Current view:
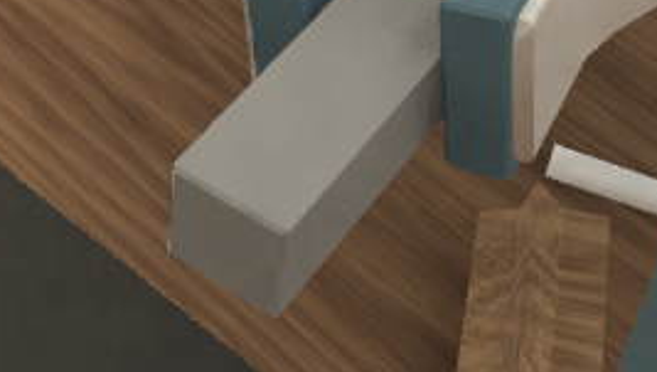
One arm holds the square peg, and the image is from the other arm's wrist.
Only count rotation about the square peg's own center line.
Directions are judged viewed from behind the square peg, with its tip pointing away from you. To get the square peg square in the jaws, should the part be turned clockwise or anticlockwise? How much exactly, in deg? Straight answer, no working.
Clockwise, 11 degrees

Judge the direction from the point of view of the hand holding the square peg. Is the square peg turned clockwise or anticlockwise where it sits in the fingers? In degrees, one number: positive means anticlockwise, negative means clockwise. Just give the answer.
11

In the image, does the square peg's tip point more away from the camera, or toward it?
Toward
